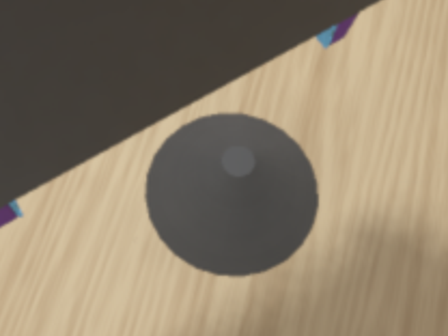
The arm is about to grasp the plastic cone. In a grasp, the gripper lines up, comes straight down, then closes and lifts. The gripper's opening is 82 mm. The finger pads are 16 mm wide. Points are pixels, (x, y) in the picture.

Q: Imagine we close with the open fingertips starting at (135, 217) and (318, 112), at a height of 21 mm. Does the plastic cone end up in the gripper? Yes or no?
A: No
